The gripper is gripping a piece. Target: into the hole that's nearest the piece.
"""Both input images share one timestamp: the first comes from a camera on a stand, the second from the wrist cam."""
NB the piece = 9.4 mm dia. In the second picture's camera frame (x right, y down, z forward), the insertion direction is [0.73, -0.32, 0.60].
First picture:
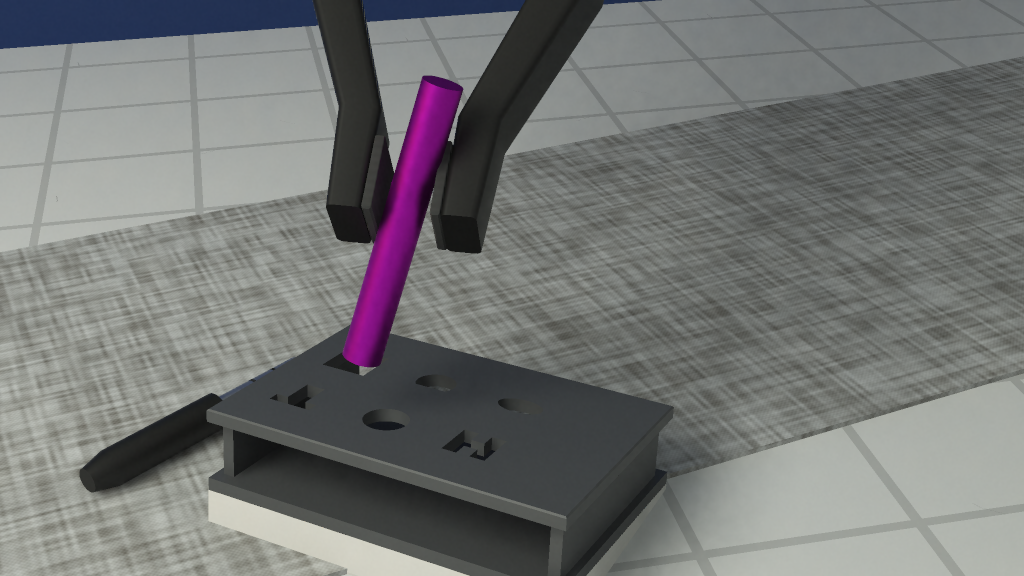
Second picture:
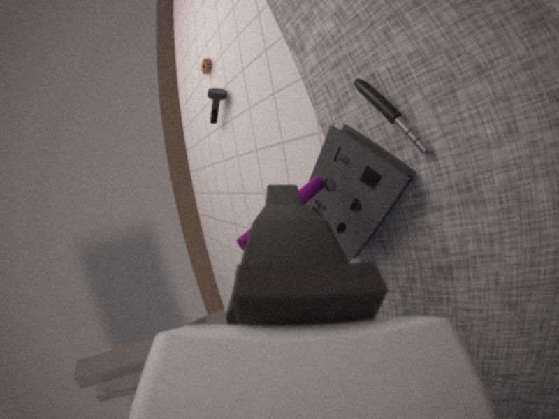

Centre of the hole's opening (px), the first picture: (386, 419)
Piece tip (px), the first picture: (361, 357)
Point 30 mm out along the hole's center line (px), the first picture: (388, 302)
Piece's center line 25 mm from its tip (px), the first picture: (390, 261)
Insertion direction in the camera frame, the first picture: [-0.05, 0.93, 0.37]
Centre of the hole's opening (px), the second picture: (330, 185)
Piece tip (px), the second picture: (319, 182)
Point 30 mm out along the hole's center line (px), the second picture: (303, 197)
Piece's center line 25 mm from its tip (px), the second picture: (295, 202)
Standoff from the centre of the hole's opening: 15.1 mm
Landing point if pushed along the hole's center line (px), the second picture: (331, 177)
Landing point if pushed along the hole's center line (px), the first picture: (361, 415)
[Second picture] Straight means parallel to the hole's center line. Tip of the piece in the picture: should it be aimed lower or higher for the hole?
lower
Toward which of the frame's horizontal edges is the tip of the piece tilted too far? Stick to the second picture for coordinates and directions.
Toward the top edge
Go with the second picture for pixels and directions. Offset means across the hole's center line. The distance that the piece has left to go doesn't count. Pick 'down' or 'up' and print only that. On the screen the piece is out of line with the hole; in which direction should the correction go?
down
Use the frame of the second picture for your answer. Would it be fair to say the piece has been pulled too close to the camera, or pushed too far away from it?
pulled
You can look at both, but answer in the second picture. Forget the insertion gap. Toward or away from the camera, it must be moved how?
Away from the camera
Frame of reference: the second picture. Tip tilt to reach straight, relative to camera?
6.2° away from the camera.
